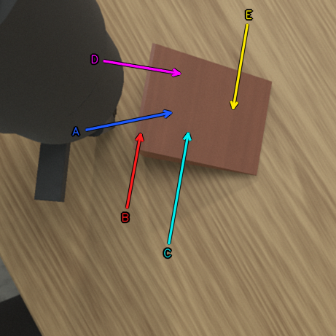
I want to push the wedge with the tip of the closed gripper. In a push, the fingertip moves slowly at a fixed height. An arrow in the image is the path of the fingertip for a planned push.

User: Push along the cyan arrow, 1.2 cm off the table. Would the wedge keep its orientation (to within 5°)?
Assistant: Yes
